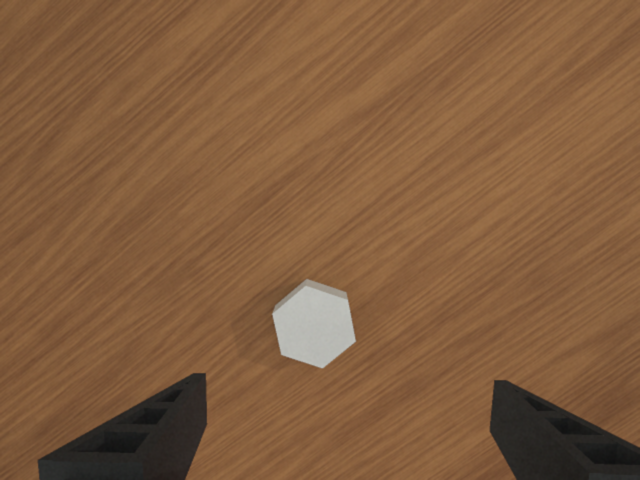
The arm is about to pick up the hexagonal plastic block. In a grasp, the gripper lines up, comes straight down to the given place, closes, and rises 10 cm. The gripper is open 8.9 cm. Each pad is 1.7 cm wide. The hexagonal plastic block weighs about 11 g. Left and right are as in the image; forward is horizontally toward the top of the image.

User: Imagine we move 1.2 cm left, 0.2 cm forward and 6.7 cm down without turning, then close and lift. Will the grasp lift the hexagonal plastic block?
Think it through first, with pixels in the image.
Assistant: Open fingertips: (219, 318) and (409, 322)
Their height above the table: 0.2 cm
Way in: clear.
The fingers overlap it by 1.0 cm from their tips.
Width at the pads: 3.7 cm
Once gripped, the pads press on it head-on.
Weight: about 11 g
Center of mass: (314, 322), 0.0 cm horizontally from the middle of where it's gripped
The pads can hold that.
Answer: Yes

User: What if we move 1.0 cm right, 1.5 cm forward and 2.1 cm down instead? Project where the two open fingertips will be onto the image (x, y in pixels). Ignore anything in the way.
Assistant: (248, 327) and (498, 333)

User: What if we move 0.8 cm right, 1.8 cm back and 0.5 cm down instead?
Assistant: (236, 442) and (505, 448)
